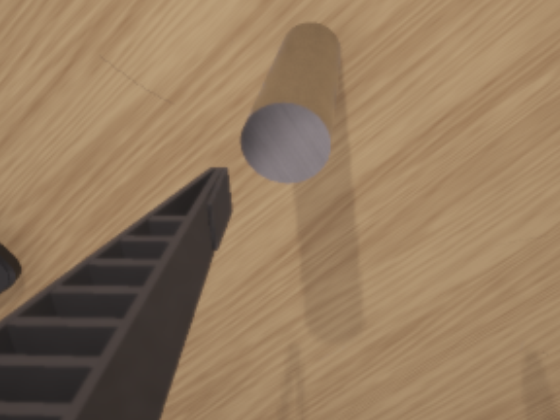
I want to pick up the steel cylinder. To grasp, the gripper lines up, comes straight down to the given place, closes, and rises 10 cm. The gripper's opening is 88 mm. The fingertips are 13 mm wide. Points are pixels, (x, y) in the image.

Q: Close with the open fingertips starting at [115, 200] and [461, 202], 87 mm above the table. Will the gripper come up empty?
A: Yes.
